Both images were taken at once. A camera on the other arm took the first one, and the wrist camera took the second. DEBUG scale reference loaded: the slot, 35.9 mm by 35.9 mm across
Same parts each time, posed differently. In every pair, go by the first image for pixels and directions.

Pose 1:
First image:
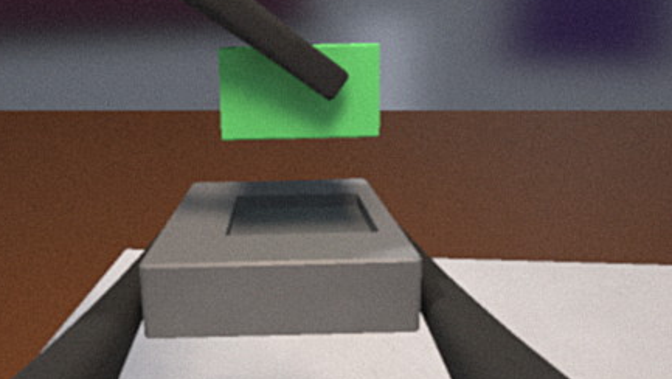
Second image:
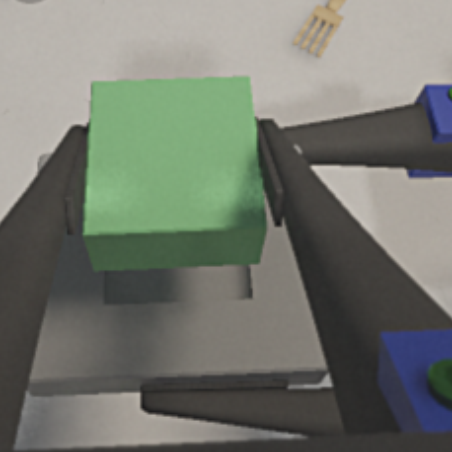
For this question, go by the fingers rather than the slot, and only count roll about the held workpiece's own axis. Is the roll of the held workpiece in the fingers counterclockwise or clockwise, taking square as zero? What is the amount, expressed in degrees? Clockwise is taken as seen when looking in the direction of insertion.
0 deg
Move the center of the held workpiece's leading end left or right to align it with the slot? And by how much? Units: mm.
0 mm
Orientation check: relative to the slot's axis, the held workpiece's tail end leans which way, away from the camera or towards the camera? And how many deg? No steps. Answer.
0 deg
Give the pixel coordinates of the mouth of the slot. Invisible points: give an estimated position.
(299, 211)
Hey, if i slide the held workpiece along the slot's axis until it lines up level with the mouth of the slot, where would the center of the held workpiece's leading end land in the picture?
(299, 211)

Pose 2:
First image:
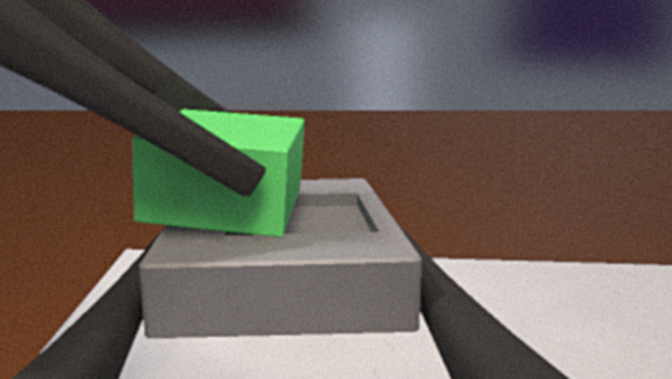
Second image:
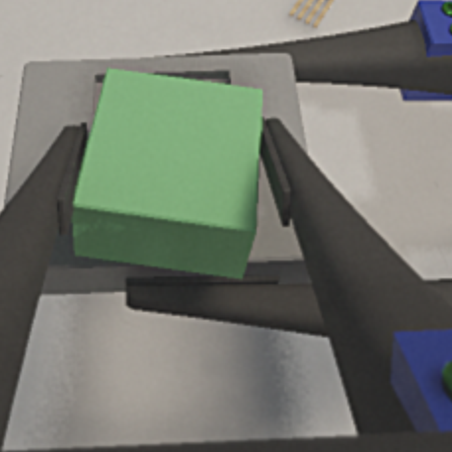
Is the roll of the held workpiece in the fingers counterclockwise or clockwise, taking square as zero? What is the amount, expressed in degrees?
8 deg clockwise
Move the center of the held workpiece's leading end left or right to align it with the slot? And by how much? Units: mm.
19 mm right
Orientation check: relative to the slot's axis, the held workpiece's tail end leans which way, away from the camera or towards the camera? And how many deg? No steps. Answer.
5 deg towards
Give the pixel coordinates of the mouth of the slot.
(299, 211)
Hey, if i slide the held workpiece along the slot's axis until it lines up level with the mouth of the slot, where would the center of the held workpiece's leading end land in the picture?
(226, 214)

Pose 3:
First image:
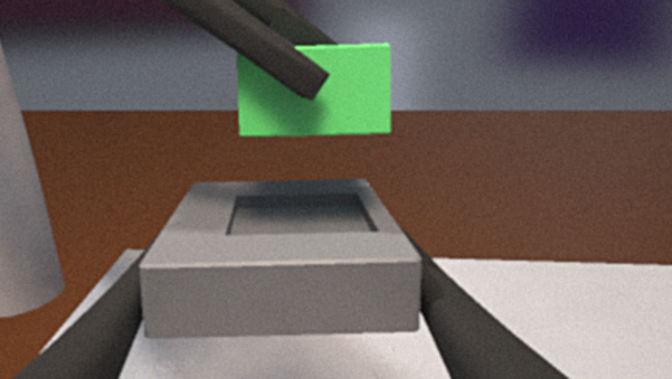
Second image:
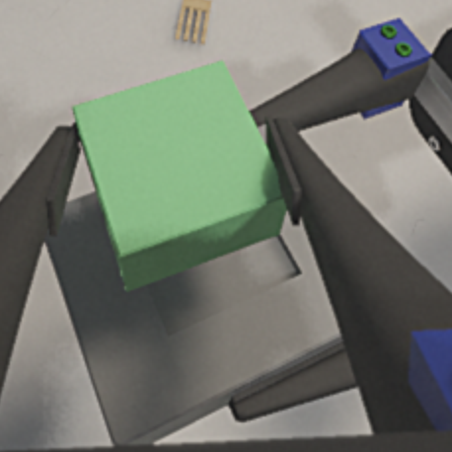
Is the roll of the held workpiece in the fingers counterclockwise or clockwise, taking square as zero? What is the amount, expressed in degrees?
18 deg counterclockwise
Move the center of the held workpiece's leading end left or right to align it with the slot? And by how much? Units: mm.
4 mm left
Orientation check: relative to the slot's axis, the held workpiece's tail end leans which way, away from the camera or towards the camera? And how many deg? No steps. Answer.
2 deg away
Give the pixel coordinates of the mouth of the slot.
(299, 211)
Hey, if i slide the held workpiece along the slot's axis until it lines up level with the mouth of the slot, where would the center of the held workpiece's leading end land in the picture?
(315, 205)

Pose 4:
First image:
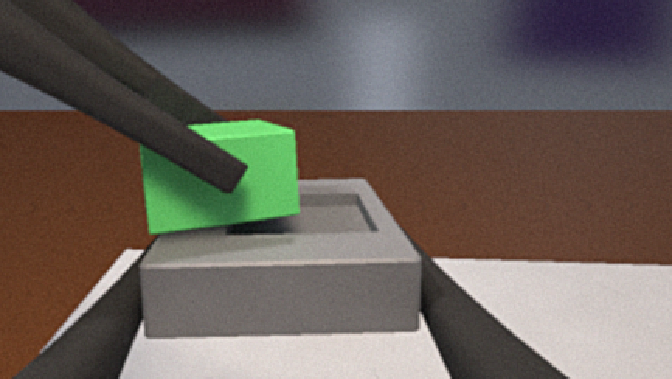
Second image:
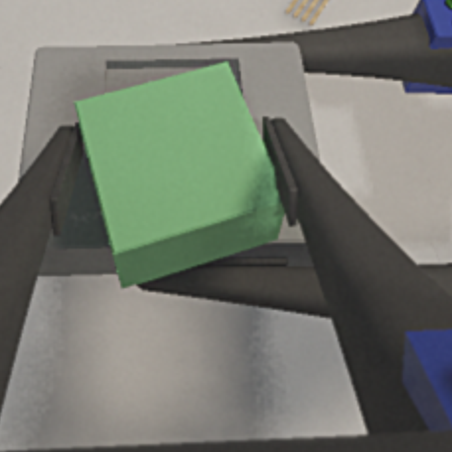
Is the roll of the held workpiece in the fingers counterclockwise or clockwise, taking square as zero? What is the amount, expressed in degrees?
15 deg counterclockwise
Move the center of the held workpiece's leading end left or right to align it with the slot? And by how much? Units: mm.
22 mm right
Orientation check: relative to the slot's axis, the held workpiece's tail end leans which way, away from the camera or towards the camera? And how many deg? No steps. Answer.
2 deg away
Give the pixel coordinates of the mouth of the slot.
(299, 211)
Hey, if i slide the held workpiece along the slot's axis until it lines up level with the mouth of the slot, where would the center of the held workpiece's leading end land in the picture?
(215, 213)

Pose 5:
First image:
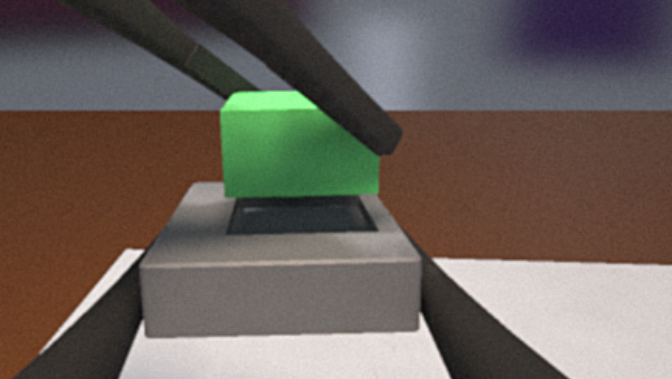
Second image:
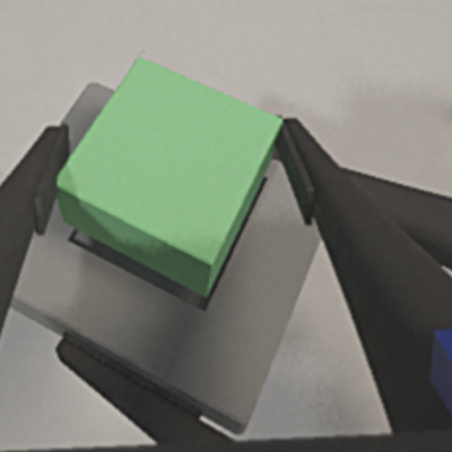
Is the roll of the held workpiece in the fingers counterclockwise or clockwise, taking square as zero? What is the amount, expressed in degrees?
29 deg clockwise
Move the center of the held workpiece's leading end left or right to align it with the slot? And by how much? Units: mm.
0 mm
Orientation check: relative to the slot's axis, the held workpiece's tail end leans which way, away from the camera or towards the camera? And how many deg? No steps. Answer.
2 deg towards
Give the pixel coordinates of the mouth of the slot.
(299, 211)
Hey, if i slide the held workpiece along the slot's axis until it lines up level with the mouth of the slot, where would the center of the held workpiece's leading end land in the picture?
(299, 212)

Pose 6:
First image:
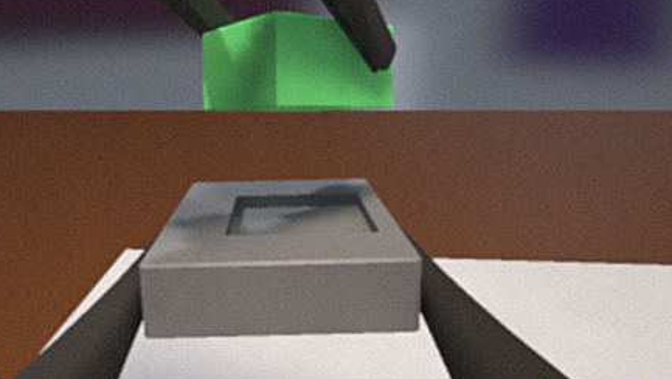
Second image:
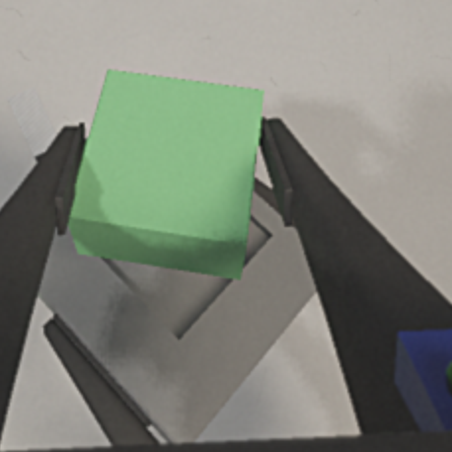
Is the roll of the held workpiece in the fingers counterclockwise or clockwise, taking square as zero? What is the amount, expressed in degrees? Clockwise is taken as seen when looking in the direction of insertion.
12 deg clockwise
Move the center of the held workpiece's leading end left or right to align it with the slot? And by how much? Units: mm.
1 mm right
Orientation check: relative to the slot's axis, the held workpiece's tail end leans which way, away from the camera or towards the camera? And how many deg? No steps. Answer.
7 deg away
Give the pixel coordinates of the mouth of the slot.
(299, 211)
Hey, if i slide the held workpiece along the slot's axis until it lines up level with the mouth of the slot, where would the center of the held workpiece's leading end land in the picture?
(297, 208)
